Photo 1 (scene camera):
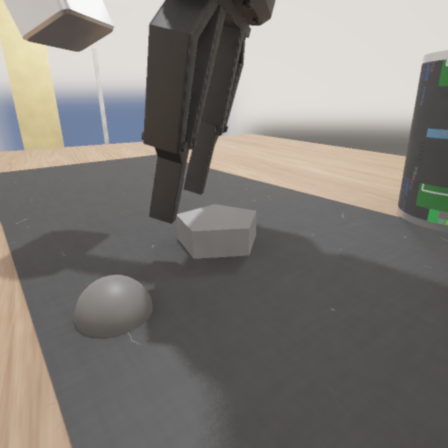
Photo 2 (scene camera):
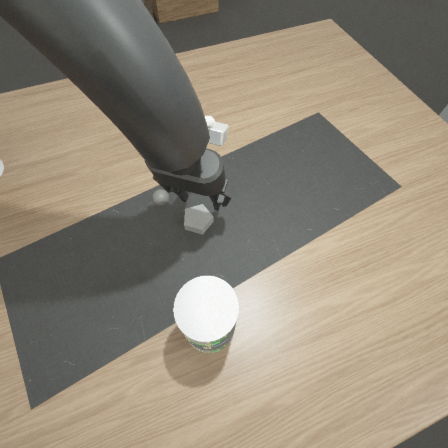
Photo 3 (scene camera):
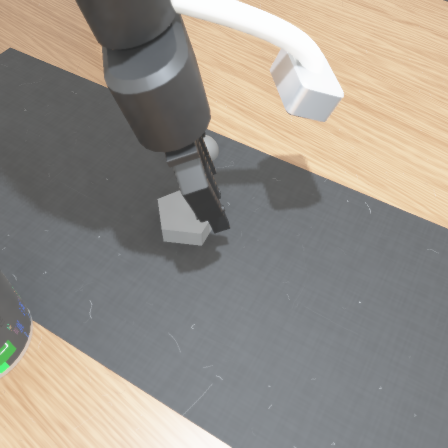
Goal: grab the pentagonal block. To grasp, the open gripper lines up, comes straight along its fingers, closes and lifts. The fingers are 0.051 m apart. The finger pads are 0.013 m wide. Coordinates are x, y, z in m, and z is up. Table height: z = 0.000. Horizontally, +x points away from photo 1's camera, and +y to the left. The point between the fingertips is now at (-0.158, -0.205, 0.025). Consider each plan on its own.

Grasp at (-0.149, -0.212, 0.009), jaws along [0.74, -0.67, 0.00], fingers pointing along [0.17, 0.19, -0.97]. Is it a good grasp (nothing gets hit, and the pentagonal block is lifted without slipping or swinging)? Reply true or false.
true

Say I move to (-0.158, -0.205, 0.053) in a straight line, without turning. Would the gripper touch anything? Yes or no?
No

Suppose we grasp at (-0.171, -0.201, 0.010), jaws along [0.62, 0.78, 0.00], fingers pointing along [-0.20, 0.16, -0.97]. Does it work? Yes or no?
No

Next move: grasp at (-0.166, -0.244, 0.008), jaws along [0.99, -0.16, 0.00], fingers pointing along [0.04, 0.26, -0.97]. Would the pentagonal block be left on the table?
No

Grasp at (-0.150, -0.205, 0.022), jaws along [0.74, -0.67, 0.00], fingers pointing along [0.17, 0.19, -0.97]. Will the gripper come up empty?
Yes.

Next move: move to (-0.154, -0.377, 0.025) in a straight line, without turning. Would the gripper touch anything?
Yes.

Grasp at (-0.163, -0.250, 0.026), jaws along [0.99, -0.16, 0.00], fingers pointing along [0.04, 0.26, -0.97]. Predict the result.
The fingers miss it, and close on air.

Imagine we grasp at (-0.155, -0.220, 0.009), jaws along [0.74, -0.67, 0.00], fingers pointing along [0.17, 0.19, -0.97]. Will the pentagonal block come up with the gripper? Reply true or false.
true

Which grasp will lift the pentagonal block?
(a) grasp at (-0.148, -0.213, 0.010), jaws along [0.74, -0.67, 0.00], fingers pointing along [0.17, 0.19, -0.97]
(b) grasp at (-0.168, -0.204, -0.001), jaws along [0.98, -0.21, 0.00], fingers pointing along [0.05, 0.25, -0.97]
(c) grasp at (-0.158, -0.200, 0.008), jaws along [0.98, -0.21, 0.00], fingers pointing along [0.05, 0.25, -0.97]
(a)

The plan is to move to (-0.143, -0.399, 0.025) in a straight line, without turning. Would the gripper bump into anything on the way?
Yes.

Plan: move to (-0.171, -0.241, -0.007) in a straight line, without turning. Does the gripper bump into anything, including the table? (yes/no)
yes
